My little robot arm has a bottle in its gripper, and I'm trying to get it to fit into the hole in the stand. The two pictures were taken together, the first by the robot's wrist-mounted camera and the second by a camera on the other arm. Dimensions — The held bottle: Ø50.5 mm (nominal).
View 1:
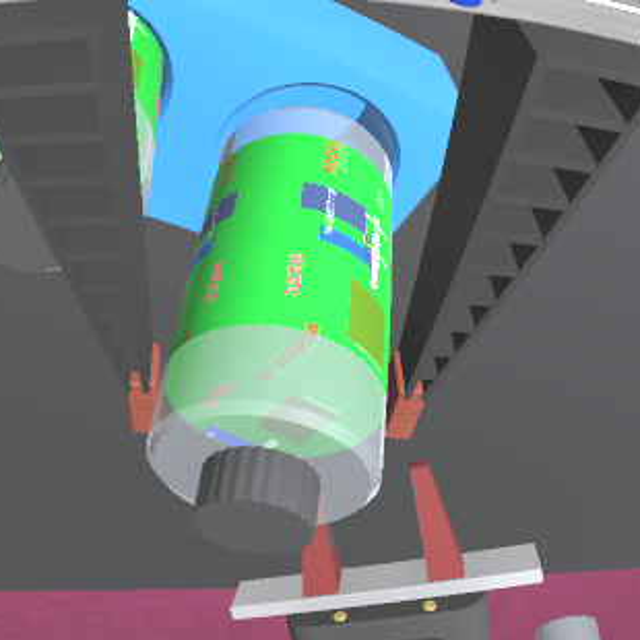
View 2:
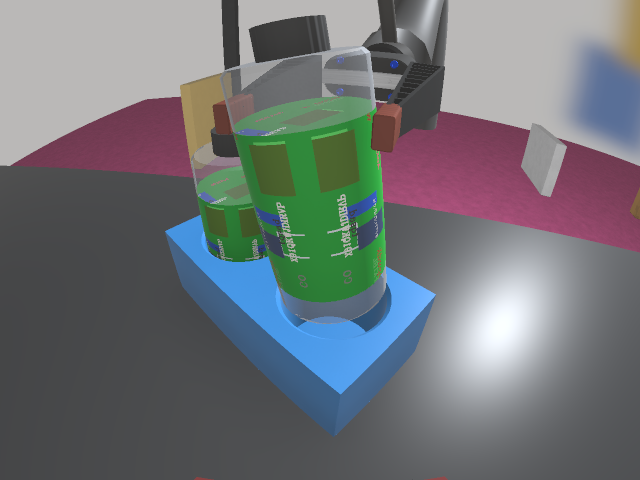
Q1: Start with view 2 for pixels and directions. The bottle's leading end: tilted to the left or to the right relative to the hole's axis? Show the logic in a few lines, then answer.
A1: Leading end at (333, 285)
50 mm back along its center line: (317, 192)
If it were straight, that would be at (338, 192)
The difference has a component of 21.5 px to the left
At about 2.58 px/mm, that's 21.5 / 2.58 = 8.3 mm
Its tail end leans asin(8.3 / 50) = 10° that way, so its leading end points to the right
Answer: Right
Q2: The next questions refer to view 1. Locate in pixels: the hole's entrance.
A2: (306, 164)
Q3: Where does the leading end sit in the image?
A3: (306, 173)
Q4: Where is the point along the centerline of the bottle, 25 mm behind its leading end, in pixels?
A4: (298, 228)
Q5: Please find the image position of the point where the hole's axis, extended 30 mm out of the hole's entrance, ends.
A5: (315, 227)
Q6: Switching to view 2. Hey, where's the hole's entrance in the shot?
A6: (334, 293)
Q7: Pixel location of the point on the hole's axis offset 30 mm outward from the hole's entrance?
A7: (337, 243)
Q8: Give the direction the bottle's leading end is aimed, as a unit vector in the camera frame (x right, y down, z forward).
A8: [0.15, 0.81, 0.57]
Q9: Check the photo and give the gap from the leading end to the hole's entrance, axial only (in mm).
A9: 4.9
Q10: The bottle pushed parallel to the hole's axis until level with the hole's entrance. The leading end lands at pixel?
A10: (332, 293)
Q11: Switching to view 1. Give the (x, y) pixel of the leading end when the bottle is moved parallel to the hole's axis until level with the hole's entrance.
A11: (304, 164)
